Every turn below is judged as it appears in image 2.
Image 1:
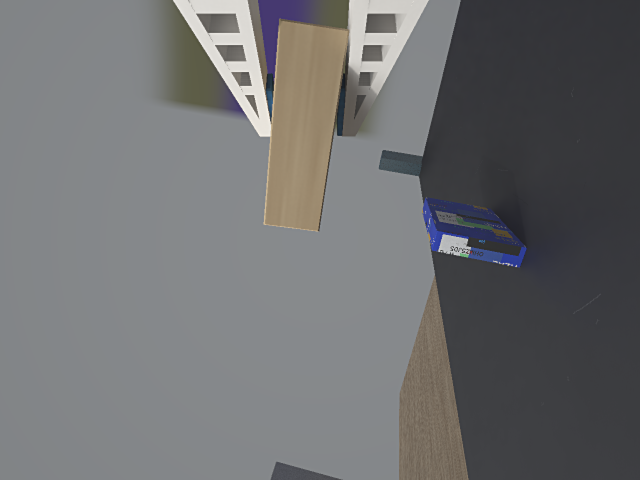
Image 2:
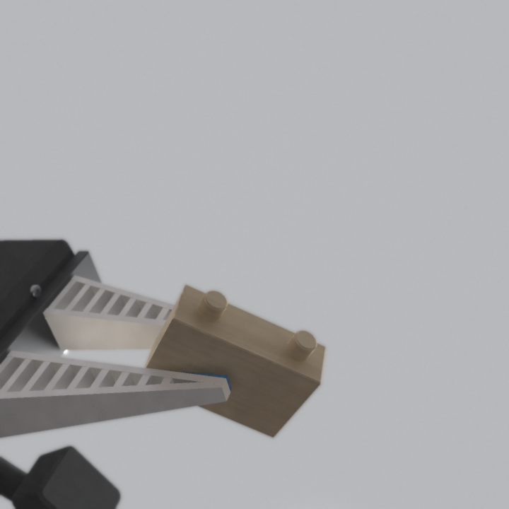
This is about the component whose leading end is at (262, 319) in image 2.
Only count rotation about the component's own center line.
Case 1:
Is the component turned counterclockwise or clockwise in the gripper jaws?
counterclockwise
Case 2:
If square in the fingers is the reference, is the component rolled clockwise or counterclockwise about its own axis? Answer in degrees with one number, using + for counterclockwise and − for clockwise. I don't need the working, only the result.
8
